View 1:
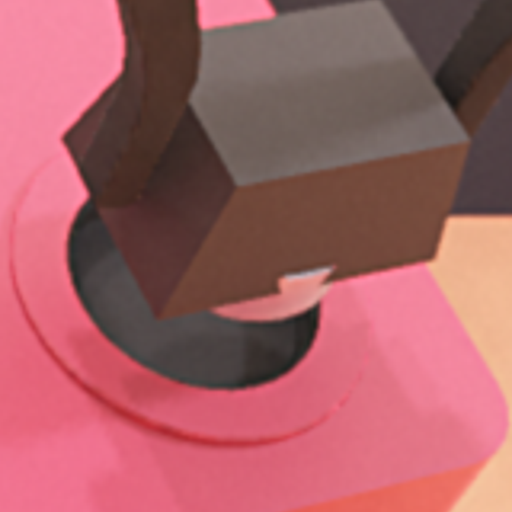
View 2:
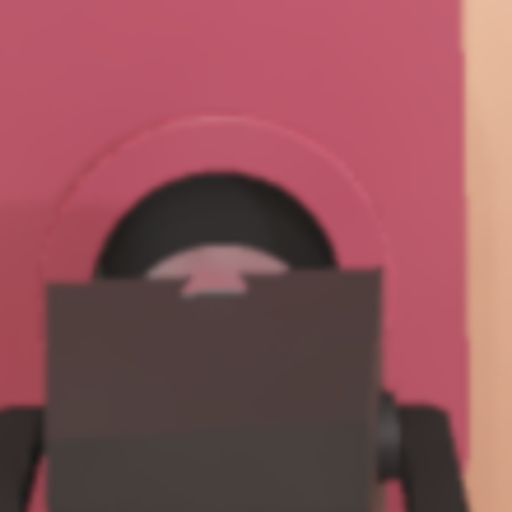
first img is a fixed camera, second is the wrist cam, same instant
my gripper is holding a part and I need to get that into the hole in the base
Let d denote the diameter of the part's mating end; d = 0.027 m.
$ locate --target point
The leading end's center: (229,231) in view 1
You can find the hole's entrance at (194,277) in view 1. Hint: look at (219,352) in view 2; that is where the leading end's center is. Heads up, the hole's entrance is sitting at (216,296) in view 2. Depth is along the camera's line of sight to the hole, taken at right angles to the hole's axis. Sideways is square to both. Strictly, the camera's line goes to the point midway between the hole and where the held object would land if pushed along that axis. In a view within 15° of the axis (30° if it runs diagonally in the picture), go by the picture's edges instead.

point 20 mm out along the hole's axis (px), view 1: (249,179)
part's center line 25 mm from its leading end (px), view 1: (302,102)
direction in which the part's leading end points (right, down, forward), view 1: [-0.21, 0.66, 0.72]
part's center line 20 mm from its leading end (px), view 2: (212,480)
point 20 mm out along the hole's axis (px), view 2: (209,406)
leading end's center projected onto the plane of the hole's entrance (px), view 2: (222,300)
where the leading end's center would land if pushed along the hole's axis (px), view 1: (201,279)

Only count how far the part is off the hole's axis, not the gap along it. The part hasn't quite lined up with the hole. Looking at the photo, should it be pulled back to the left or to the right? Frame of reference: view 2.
It should be pulled back to the left.

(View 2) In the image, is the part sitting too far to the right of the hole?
Yes

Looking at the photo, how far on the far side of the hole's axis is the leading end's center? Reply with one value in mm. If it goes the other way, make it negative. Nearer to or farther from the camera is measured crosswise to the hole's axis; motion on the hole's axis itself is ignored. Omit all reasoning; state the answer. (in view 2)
0.5

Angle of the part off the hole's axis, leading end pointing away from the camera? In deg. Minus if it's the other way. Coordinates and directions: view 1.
0
